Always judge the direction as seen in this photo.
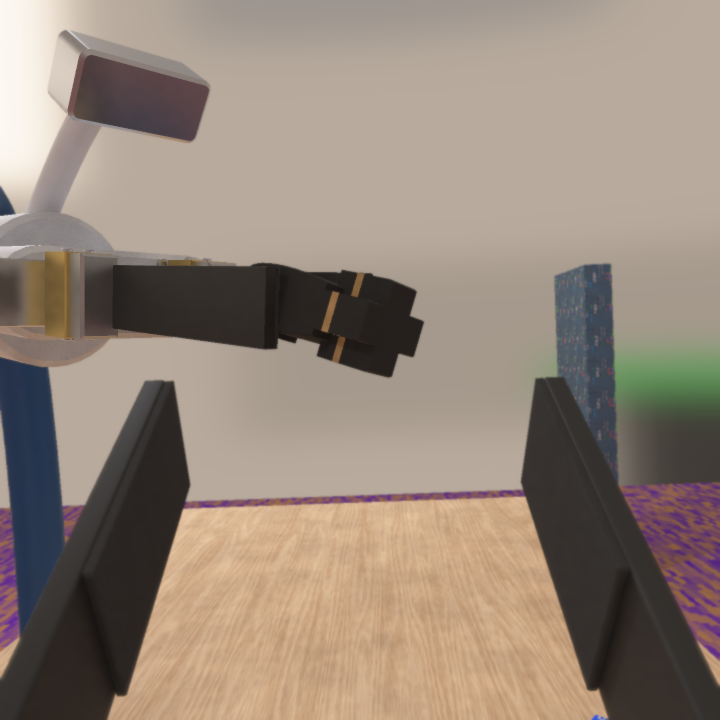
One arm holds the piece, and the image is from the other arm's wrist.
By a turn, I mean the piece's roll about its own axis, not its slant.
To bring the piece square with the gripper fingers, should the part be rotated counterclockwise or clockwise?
counterclockwise
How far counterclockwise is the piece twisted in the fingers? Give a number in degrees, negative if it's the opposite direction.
-13
